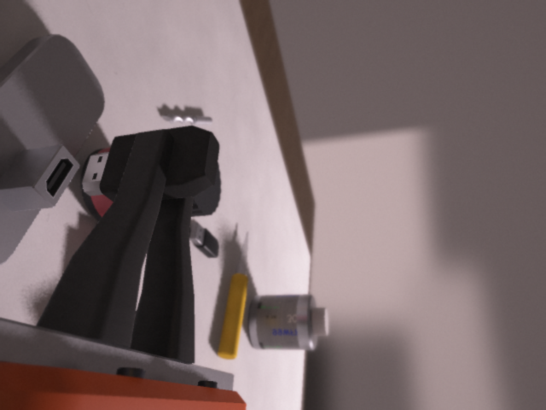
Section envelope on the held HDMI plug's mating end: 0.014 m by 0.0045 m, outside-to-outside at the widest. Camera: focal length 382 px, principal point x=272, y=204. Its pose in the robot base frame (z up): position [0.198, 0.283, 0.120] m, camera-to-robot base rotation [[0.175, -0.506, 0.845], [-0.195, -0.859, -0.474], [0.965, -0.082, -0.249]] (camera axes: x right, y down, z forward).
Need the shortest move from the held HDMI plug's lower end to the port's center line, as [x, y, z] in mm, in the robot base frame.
[-1.5, 1.1, 0.0]

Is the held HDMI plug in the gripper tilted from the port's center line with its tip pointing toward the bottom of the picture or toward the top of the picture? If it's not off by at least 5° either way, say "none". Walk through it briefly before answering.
Tip at x=90, y=173
30 mm back along its center line: x=176, y=162
If it were straight, that would be at x=176, y=162
The difference has a component of 0.0 px toward the top of the picture
At about 3.44 px/mm, that's 0.0 / 3.44 = 0.0 mm
Its back end leans asin(0.0 / 30) = 0° that way
So: none

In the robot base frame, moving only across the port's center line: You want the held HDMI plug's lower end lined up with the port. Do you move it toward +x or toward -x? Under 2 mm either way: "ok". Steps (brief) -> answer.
Move toward the bottom of the picture ≈ -0.5 mm, along [-0.36, -0.93, 0.00]
Move away from the viewer ≈ -1.8 mm, along [0.93, -0.36, 0.00]
x: -0.5 × -0.36 + -1.8 × 0.93 = -1.5 mm
So: ok

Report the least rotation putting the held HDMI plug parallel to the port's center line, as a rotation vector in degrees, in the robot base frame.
[0, 0, 0]

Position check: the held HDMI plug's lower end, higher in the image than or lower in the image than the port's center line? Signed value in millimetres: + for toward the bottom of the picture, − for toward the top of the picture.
+0.5

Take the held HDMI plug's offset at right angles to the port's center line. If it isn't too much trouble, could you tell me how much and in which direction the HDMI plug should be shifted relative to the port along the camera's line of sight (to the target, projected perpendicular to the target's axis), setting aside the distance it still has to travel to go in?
1.8 mm toward the camera

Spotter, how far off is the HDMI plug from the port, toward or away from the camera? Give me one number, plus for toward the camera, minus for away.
-1.8 mm

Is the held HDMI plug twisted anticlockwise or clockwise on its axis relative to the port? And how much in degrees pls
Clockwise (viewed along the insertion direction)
Anticlockwise, 13°

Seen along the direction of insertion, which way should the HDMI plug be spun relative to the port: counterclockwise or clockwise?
It should be spun clockwise.

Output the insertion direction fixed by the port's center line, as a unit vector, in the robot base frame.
[0.00, 0.00, -1.00]

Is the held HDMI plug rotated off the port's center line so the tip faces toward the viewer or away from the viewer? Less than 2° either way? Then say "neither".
neither

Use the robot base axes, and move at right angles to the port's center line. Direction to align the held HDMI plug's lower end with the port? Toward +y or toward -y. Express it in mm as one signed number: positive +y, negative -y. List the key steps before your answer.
Move toward the bottom of the picture ≈ -0.5 mm, along [-0.36, -0.93, 0.00]
Move away from the viewer ≈ -1.8 mm, along [0.93, -0.36, 0.00]
y: -0.5 × -0.93 + -1.8 × -0.36 = 1.1 mm
So: +1.1
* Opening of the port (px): x=58, y=175
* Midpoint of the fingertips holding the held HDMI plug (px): x=168, y=152
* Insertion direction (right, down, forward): [-0.97, 0.08, 0.25]
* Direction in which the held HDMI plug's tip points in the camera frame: [-0.97, 0.08, 0.25]
